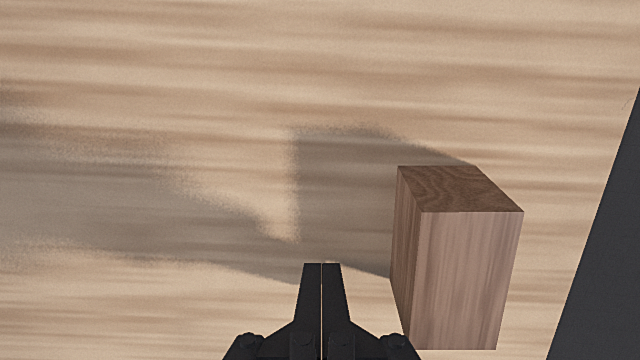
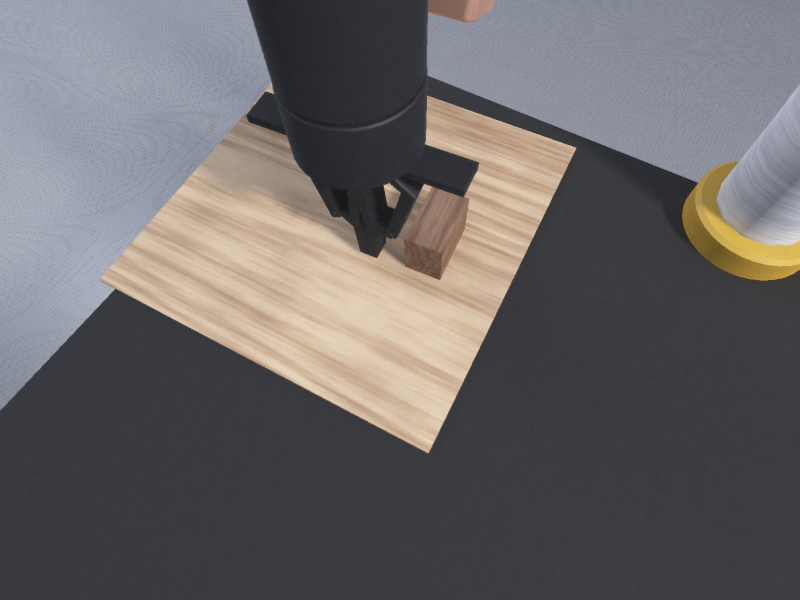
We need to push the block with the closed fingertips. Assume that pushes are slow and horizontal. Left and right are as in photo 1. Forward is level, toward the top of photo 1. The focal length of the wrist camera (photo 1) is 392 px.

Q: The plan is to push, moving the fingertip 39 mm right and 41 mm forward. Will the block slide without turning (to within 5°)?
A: No

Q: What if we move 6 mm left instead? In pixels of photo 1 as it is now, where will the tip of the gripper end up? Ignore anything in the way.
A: (306, 279)

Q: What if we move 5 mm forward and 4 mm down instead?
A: (321, 262)

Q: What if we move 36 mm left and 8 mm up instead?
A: (221, 293)
